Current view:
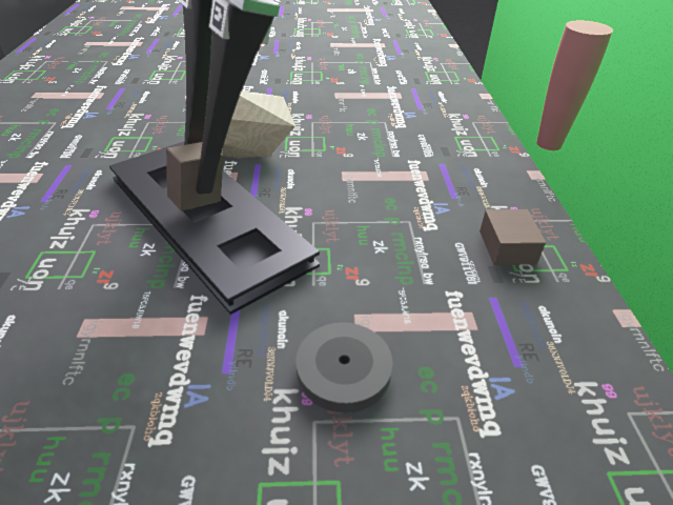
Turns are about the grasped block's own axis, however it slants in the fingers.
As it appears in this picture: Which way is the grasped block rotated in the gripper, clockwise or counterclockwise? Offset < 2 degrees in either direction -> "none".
counterclockwise

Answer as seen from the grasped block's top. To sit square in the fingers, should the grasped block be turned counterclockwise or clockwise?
clockwise
